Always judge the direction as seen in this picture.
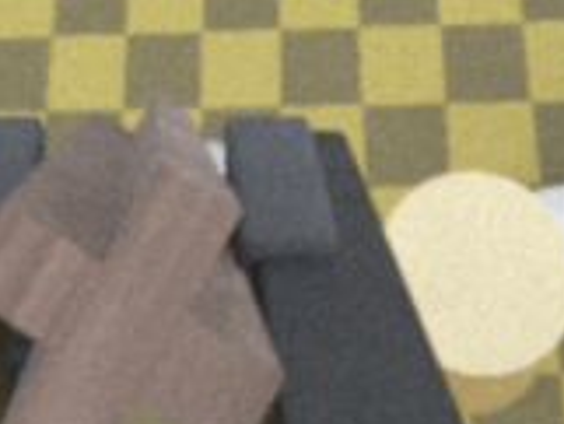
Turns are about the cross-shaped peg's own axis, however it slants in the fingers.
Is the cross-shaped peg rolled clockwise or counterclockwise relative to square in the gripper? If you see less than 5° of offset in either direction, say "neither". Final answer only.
clockwise
